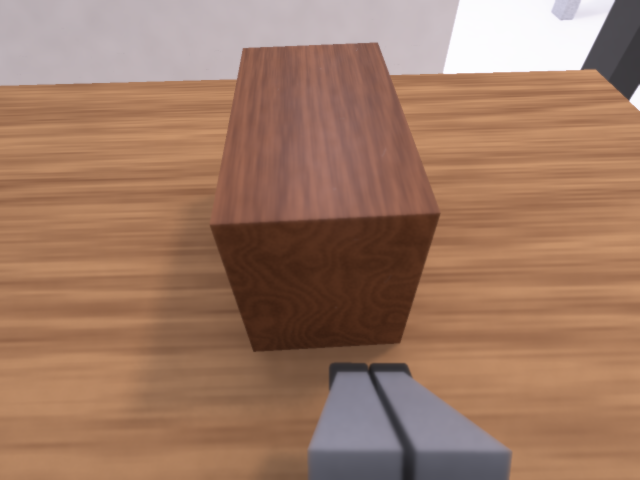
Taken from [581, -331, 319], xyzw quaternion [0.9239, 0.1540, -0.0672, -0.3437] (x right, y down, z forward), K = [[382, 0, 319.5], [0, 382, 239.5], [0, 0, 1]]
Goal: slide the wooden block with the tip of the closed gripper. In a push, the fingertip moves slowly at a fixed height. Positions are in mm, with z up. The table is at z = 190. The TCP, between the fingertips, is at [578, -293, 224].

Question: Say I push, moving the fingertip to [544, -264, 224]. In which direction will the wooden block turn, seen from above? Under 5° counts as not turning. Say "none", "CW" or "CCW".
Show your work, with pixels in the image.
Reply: The push goes from [368, 377] to [287, 256].
In the image, it goes mostly up.
The center of mass is at [318, 190].
The push's line passes left of the center of mass.
Pushing up, left of the center of mass, turns it clockwise.
Answer: CW
